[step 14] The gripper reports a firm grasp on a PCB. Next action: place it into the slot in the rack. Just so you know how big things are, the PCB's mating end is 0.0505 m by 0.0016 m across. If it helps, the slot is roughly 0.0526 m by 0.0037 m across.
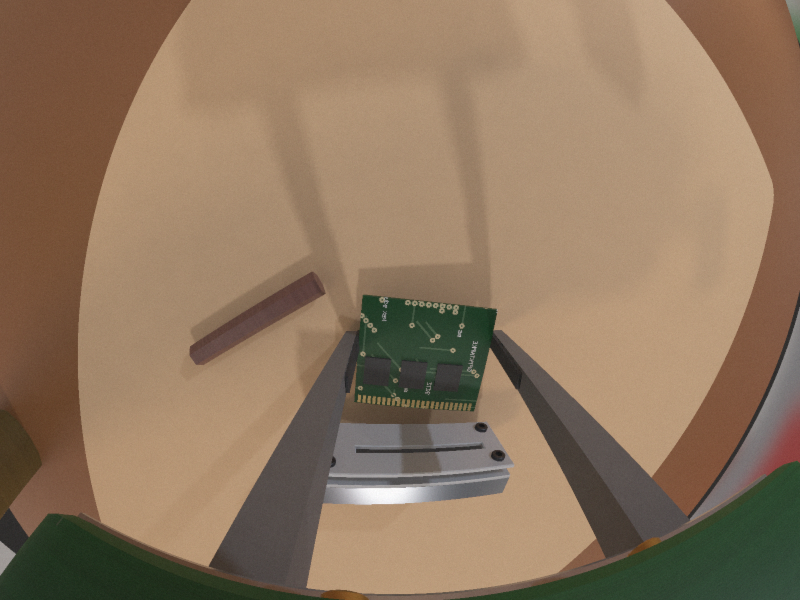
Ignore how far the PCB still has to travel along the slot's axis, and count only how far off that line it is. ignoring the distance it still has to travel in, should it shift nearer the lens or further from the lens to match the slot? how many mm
nearer the lens, 13 mm

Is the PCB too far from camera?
Yes

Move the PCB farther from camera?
No

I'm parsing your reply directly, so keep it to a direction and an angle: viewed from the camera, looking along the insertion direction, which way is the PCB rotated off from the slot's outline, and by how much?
clockwise 8°

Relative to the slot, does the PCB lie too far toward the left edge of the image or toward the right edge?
It lies too far toward the left edge.
